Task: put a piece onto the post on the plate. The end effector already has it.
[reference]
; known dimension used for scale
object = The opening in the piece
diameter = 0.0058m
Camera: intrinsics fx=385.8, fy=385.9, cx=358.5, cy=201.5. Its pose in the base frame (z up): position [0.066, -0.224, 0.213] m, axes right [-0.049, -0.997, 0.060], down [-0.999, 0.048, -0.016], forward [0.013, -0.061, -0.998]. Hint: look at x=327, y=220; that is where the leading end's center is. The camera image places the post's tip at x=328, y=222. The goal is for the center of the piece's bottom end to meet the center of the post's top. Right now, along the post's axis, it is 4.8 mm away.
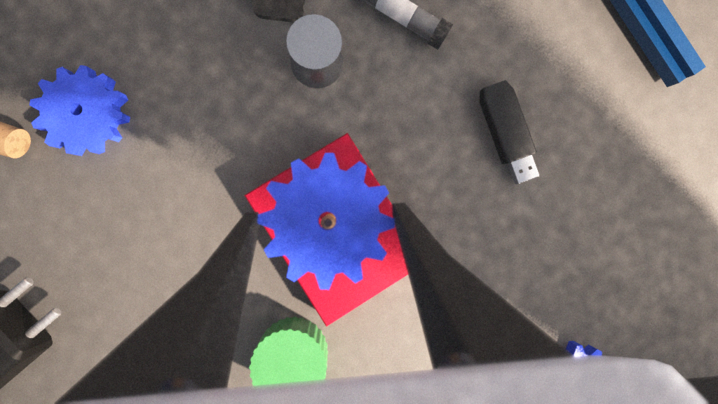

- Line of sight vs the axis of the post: 2°
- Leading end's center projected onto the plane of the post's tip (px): x=327, y=219
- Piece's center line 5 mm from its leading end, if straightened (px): x=327, y=220
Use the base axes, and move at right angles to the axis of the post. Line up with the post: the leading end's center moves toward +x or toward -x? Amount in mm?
-x, 1 mm
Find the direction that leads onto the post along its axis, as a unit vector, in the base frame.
[0.00, 0.00, -1.00]
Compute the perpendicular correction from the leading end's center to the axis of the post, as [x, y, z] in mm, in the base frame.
[-1.0, -0.1, 0.0]
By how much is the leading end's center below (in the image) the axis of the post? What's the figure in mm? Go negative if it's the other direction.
-1
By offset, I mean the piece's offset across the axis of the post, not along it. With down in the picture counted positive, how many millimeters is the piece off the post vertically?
-1 mm
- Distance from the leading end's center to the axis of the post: 1 mm
